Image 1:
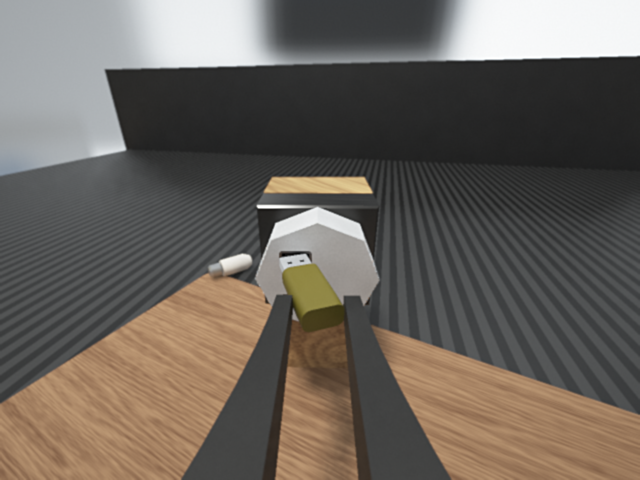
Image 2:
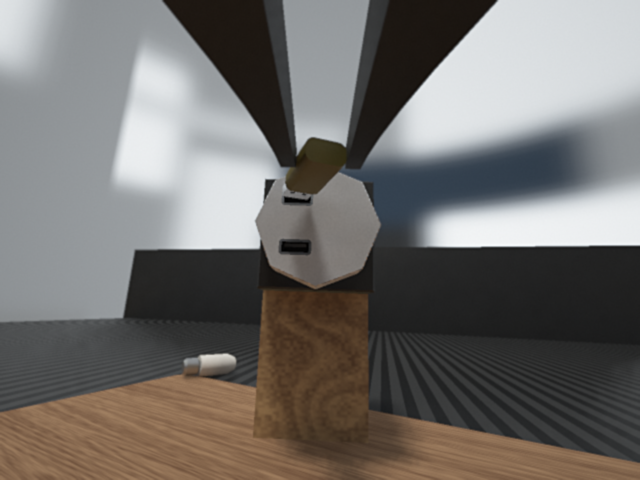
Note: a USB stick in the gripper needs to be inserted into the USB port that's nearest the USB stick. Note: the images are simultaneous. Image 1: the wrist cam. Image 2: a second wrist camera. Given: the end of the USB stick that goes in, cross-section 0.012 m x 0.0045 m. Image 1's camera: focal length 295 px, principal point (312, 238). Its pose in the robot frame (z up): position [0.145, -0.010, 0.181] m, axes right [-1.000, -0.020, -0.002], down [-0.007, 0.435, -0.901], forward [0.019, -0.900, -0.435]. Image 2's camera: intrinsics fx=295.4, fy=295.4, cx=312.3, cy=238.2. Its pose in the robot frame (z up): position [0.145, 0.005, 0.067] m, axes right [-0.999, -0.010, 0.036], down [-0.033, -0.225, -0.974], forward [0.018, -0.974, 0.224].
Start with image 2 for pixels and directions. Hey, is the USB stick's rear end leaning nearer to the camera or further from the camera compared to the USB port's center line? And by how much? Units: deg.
nearer, 4.0°
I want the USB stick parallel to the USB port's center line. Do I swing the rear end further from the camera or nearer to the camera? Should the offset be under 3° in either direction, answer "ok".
further
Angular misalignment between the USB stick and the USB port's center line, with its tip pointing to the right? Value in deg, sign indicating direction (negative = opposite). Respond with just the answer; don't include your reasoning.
-18.8
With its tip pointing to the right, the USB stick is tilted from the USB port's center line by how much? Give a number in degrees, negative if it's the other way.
-18.8
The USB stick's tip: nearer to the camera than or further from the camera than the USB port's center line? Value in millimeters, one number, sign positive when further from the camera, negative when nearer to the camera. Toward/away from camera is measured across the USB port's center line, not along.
1
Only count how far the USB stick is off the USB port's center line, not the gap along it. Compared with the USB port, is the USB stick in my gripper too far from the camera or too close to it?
It's too far from the camera.
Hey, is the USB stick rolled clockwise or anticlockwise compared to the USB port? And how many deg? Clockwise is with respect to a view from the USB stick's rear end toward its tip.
0.0°
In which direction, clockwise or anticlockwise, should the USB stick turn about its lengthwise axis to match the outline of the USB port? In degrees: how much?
0.0°
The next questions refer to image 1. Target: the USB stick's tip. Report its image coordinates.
(292, 260)
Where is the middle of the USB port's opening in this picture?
(295, 258)
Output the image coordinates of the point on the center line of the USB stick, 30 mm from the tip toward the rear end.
(314, 300)
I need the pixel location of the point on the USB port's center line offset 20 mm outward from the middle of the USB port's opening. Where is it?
(291, 283)
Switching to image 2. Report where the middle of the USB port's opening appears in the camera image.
(297, 198)
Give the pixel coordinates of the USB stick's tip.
(295, 193)
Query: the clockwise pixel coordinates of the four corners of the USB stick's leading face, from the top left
(282, 186), (307, 190), (307, 199), (281, 195)
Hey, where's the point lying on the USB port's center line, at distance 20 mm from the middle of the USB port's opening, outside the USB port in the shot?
(294, 180)
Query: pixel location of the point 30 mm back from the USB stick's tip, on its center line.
(316, 164)
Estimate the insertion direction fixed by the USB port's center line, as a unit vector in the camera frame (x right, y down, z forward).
[0.01, 0.22, 0.97]
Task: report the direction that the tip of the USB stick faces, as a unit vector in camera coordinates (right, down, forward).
[-0.32, 0.20, 0.93]
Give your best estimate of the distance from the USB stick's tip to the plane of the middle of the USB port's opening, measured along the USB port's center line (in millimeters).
4 mm
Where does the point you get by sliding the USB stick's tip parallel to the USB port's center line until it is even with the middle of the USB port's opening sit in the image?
(295, 196)
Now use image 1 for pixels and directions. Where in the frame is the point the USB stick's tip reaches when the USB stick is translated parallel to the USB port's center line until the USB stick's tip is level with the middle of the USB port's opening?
(293, 256)
